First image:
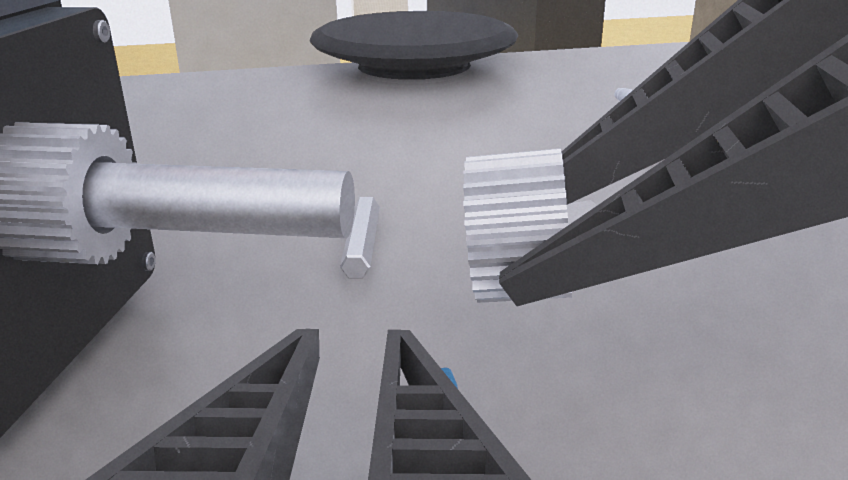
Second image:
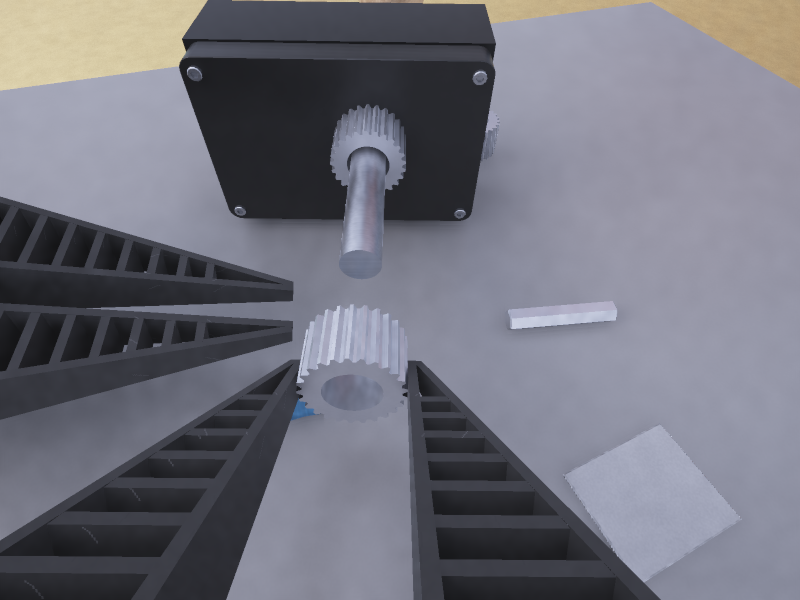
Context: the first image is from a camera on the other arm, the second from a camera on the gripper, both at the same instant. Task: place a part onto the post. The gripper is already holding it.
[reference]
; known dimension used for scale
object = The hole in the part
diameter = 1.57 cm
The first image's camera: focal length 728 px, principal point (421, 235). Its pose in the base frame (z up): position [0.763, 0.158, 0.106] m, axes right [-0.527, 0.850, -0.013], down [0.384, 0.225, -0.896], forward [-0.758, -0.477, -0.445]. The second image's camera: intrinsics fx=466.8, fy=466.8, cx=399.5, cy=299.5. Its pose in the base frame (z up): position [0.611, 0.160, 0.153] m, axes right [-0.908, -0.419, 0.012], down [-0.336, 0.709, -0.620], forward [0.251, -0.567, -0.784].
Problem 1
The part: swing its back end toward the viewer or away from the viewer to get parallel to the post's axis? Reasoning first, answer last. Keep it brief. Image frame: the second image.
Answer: If it were straight, the part would be seen about 57° from end-on
It's seen about 49° from end-on
Its back end leans 57 - 49 = 8° toward the viewer, so its leading end points away from the viewer
Final answer: Away
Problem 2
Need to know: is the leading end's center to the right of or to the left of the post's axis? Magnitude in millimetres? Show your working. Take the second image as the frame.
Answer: Leading end at (356, 340), post at (360, 265)
Gap along the axis ≈ 24.3 mm
Pushed straight on, it lands at (361, 274)
Its miss has a component of 1.8 px to the right
Scale that way ≈ 3.29 px/mm
Offset = 1.8 / 3.29 = 0.5 mm
Final answer: Right, 0.5 mm
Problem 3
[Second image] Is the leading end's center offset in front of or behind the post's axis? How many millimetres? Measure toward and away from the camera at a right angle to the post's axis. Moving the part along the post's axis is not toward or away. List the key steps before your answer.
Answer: The second image: leading end at (356, 340), post at (360, 265)
The first image: leading end at (473, 229), post at (347, 204)
Let g be the gap along the axis, d the offset away from the second image's camera, and s the offset to the right in the second image
s ≈ 0.6 mm
In the second image it looks 20.8 mm out along the axis: 0.74 g + 0.67 d = 20.8
In the first image it looks 3.8 mm across the axis (down is positive): 0.95 d - 0.32 s = 3.8
Solving: g = 24.3 mm, d = 4.2 mm
Final answer: Behind, 4.2 mm
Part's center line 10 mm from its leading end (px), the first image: (525, 225)
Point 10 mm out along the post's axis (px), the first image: (398, 207)
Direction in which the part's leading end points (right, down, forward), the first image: [-0.98, 0.07, 0.17]
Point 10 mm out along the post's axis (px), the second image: (358, 290)
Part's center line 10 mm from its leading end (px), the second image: (354, 369)
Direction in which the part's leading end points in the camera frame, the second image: [-0.01, -0.70, 0.72]
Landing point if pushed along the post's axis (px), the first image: (349, 224)
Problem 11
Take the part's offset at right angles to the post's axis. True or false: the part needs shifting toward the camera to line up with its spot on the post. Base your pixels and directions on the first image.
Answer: True
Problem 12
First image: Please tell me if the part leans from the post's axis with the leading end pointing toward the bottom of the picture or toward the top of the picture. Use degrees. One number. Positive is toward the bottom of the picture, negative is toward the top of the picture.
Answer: 7
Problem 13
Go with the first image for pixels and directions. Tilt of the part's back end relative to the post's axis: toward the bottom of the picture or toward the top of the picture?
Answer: Up
